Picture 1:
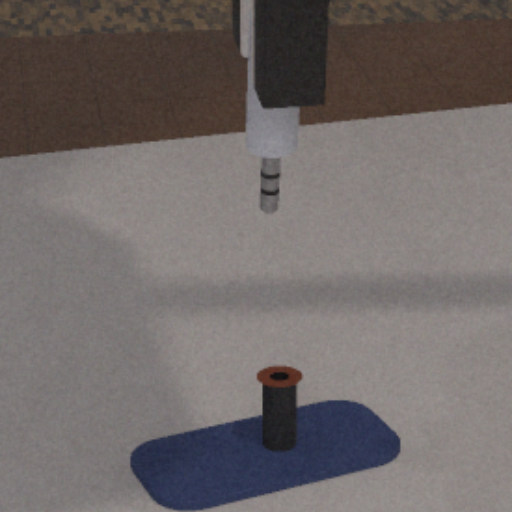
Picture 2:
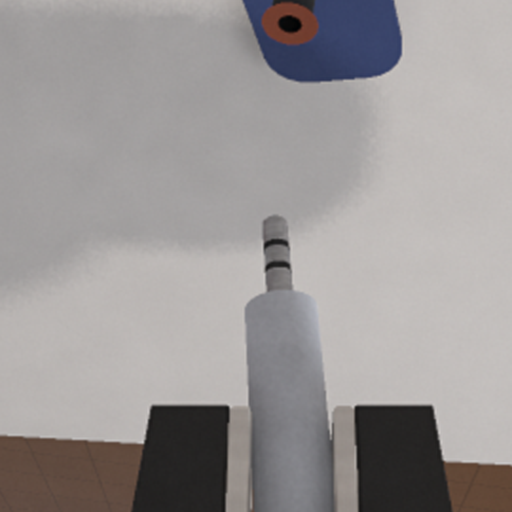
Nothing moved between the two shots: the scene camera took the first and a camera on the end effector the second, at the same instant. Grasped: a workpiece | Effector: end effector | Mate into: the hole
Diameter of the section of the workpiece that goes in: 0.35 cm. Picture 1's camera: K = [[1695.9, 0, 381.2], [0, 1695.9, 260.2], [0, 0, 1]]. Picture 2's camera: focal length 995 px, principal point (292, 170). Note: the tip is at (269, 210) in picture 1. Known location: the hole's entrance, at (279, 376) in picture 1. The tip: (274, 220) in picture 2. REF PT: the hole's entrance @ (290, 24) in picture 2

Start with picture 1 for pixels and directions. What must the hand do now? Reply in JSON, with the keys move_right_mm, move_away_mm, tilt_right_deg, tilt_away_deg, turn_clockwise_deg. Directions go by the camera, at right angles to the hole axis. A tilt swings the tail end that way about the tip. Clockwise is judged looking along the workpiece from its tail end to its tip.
{"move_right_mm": 2.0, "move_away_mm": 2.6, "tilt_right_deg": -2, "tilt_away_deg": 11, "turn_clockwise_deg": 0}

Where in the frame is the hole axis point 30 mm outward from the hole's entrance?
(279, 235)

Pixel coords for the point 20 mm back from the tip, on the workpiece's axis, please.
(272, 115)

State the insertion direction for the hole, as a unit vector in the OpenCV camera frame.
[-0.02, 0.92, 0.40]

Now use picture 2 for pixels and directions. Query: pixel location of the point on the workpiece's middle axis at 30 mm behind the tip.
(289, 425)

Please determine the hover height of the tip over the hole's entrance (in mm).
36 mm

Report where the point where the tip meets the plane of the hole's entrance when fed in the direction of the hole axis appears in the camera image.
(303, 36)

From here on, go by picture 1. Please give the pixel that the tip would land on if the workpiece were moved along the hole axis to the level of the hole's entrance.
(269, 382)

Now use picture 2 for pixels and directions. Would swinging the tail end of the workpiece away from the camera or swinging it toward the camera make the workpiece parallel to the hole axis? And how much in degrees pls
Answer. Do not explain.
Away, 1°

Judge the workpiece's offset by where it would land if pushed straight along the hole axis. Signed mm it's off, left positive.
-3 mm

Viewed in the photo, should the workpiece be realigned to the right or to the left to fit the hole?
Left
